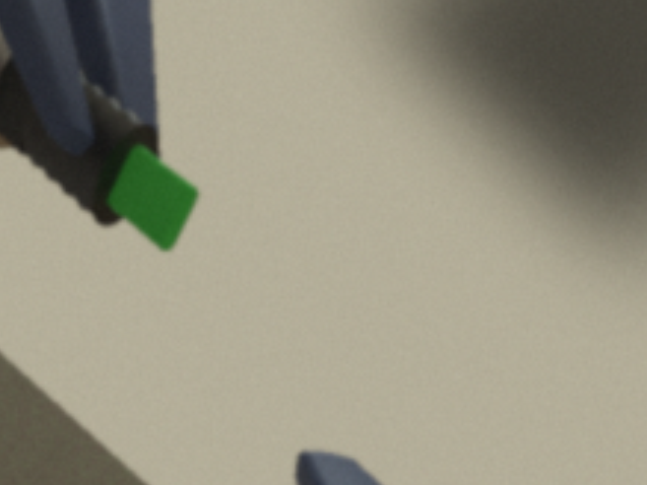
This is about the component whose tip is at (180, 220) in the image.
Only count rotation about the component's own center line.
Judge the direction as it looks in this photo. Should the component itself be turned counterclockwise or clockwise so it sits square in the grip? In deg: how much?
Clockwise, 16 degrees
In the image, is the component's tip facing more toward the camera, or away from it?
Toward
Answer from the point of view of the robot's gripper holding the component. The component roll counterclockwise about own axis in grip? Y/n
No
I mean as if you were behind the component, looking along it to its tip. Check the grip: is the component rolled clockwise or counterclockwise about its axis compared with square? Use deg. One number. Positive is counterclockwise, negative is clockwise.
-16
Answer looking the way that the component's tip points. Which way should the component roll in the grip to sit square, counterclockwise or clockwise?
Counterclockwise
